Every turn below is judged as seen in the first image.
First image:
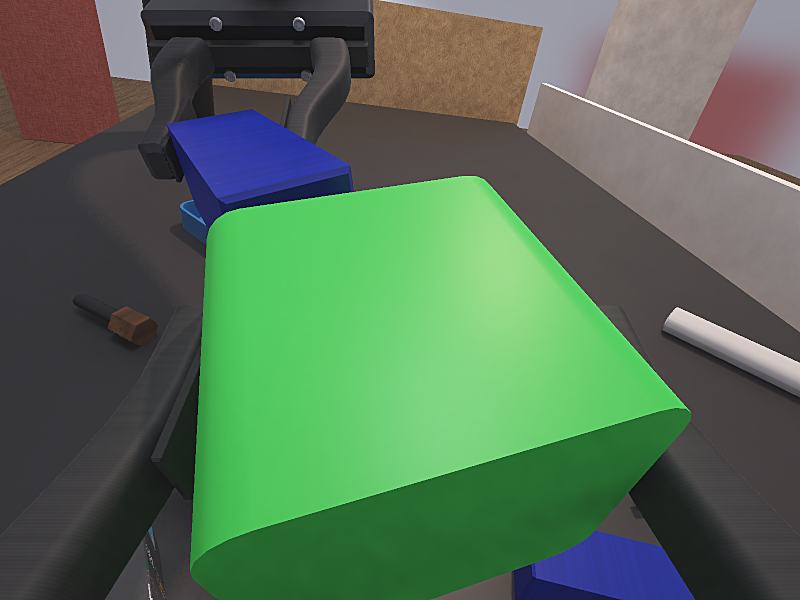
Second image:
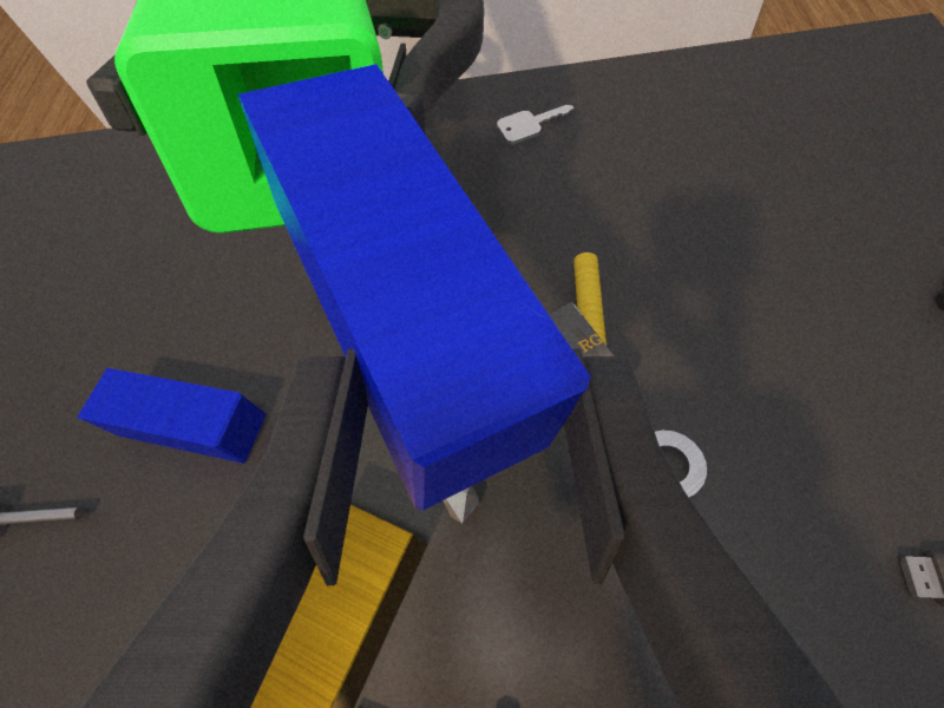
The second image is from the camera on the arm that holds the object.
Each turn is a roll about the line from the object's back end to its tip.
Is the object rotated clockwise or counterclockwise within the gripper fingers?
counterclockwise
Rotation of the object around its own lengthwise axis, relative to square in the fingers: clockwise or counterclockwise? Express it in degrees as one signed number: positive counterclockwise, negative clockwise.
5
